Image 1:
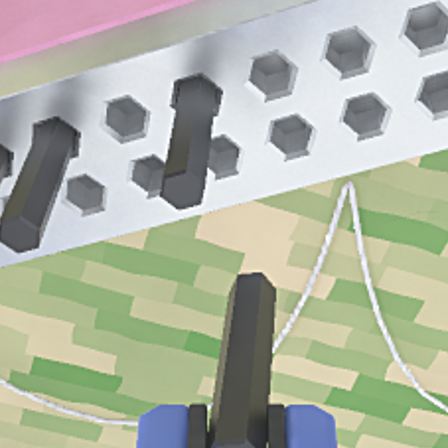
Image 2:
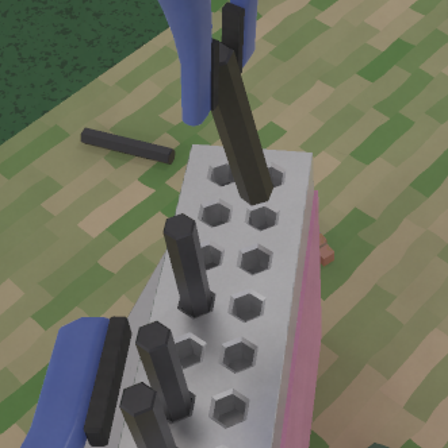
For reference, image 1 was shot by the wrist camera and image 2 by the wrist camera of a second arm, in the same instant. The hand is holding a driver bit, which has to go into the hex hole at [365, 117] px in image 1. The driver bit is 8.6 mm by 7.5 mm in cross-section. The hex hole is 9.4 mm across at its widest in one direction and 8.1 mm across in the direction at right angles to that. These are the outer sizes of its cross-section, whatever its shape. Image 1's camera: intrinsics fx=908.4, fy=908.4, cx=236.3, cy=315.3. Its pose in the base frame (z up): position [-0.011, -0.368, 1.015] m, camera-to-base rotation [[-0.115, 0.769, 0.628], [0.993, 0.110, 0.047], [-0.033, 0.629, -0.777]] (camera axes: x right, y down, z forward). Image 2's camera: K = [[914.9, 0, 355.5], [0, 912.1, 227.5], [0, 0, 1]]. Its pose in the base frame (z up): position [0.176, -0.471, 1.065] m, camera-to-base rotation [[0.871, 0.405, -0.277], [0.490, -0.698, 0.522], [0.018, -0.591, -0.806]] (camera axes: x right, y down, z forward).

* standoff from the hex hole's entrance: 42.9 mm
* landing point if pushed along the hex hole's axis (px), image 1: (256, 169)
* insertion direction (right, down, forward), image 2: [-0.02, 0.59, 0.81]
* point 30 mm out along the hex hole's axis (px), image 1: (377, 193)
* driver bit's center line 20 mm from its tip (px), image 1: (245, 352)

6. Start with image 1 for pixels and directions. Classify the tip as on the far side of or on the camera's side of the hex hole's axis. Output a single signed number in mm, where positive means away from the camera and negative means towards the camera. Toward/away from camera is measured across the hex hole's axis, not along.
10.2

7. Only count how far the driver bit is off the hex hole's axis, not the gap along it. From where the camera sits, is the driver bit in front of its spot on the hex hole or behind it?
behind
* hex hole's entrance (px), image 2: (262, 216)
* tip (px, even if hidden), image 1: (252, 289)
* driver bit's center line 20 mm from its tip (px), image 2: (240, 140)
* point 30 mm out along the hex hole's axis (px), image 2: (255, 151)
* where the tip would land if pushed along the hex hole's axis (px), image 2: (267, 286)

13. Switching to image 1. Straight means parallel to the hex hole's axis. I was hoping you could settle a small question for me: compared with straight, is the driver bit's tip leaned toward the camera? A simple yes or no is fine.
No
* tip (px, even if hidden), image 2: (257, 193)

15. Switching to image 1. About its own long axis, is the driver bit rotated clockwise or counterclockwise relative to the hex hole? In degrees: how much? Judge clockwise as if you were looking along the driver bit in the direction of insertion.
clockwise, 10°

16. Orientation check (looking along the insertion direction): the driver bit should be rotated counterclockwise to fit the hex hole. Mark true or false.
True

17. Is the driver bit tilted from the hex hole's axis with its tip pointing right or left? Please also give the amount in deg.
right, 1°

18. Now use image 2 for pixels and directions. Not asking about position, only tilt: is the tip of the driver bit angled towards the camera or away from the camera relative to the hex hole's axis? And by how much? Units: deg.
towards, 2°

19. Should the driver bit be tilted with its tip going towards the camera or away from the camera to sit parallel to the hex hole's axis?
away
